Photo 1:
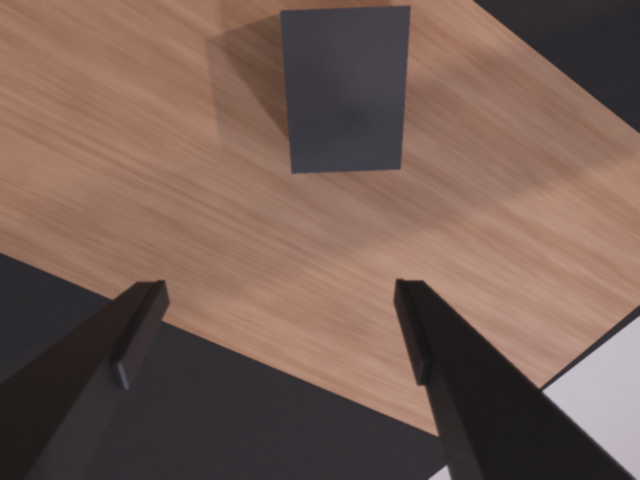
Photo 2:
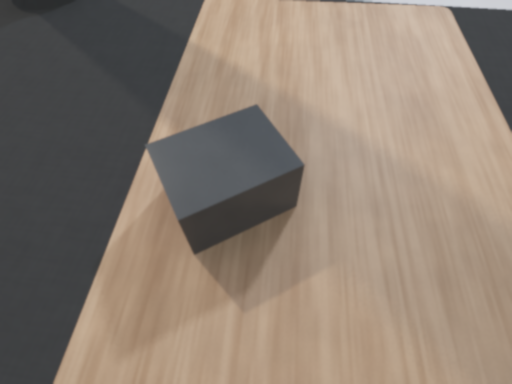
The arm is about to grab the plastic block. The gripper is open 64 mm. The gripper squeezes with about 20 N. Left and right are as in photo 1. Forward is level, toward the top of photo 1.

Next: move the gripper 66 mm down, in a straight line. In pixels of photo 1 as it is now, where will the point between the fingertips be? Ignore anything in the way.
(291, 199)

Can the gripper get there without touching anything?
Yes

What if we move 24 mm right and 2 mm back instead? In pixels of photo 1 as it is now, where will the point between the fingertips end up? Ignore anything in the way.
(366, 294)

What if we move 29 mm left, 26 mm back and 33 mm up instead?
(158, 460)

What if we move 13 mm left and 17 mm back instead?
(242, 336)

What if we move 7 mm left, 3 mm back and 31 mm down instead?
(267, 246)

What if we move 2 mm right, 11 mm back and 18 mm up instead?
(288, 367)

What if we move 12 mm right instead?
(323, 290)

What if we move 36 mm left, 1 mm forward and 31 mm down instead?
(182, 237)

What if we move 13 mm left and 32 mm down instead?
(251, 237)
